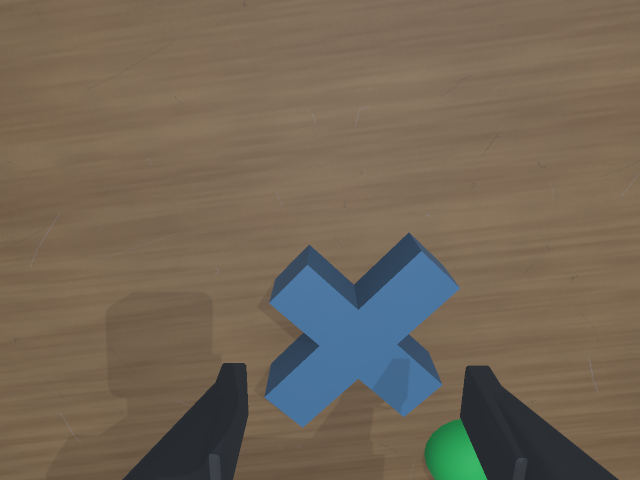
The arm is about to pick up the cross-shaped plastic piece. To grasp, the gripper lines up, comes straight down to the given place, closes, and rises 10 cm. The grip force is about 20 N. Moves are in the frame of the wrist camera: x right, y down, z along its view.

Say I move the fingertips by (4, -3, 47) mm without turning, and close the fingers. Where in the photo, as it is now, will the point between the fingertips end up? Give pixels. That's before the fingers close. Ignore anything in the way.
(356, 343)

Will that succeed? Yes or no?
Yes
